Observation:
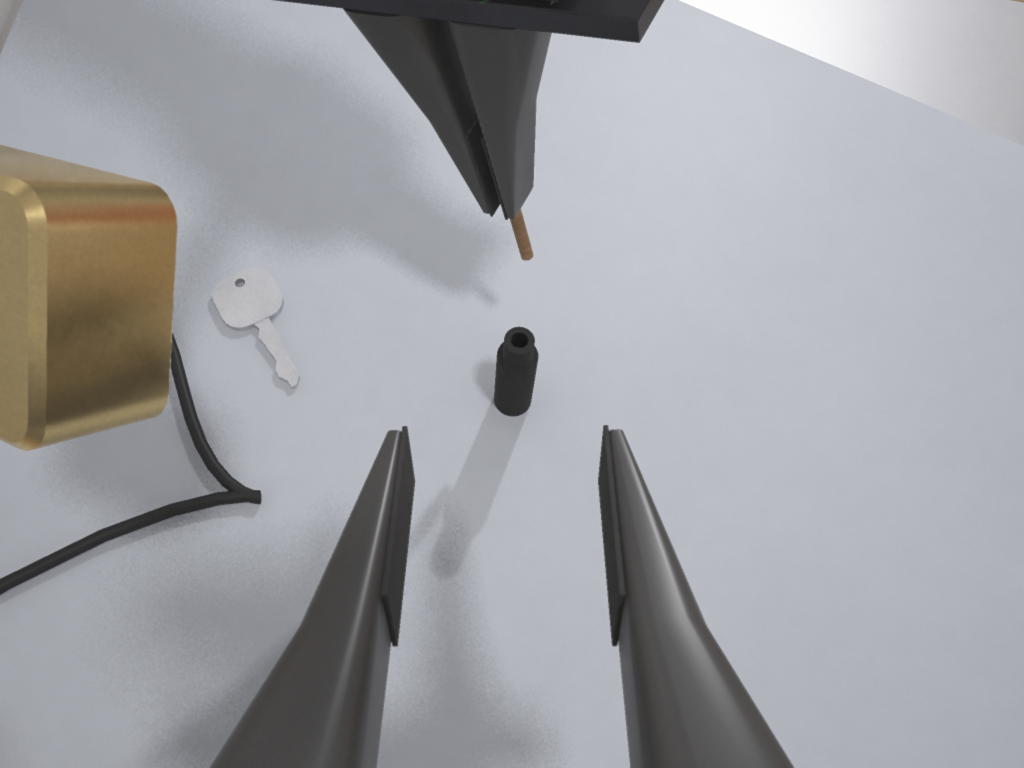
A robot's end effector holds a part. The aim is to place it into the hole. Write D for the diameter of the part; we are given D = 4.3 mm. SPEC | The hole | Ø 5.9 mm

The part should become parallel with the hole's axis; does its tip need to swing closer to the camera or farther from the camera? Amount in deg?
Farther, 7°
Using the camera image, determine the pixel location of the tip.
(527, 255)
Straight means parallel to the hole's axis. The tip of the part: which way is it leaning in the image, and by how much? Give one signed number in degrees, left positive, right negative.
-15°
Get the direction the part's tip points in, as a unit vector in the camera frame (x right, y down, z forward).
[0.20, 0.54, 0.82]
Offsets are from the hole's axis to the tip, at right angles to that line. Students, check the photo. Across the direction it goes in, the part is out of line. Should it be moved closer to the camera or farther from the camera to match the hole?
Closer
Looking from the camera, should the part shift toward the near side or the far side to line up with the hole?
Near side
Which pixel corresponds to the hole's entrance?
(519, 340)
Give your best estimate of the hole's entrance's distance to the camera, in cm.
28.0 cm
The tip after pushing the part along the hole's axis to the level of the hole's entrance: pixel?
(526, 264)
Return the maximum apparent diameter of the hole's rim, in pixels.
18 px
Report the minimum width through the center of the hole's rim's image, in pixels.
16 px
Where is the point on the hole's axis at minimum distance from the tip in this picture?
(520, 332)
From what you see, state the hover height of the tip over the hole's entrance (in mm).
5.4 mm
